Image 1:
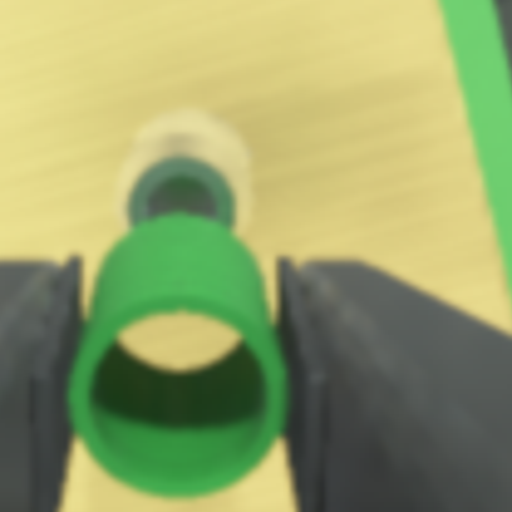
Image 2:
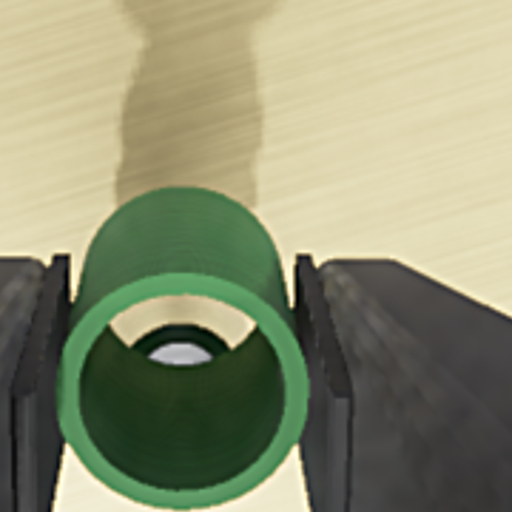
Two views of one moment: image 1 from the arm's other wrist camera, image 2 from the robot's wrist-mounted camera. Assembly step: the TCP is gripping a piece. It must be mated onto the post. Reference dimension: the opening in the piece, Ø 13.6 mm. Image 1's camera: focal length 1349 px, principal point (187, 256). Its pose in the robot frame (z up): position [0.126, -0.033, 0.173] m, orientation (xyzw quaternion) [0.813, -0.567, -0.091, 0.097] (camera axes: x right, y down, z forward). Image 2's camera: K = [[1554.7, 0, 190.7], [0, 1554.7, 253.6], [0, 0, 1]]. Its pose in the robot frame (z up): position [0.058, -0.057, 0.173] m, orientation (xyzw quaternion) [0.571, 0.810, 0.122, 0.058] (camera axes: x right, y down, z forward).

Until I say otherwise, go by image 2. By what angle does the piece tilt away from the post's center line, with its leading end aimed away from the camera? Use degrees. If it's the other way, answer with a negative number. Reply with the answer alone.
0

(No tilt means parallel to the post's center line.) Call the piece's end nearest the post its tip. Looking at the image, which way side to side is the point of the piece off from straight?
Right

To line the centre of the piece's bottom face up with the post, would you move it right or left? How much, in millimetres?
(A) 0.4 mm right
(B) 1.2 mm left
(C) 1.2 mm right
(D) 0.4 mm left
B

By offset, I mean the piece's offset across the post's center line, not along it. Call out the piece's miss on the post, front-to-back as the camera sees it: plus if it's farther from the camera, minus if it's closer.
-8.4 mm
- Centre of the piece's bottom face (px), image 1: (179, 299)
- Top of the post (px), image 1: (181, 210)
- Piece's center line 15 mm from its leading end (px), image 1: (179, 353)
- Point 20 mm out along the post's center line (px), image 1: (171, 268)
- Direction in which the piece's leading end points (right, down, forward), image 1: [0.00, -0.26, 0.96]
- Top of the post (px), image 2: (179, 381)
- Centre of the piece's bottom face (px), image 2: (182, 284)
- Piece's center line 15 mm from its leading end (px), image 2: (182, 343)
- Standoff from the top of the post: 0.5 mm
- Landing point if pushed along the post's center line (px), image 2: (182, 282)
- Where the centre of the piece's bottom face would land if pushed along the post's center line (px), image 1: (179, 298)

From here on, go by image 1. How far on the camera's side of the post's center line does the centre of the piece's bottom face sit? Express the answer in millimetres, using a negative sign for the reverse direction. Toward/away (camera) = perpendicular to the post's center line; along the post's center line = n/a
-8.4

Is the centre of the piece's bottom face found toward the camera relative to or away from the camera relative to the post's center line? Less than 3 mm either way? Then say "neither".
Away
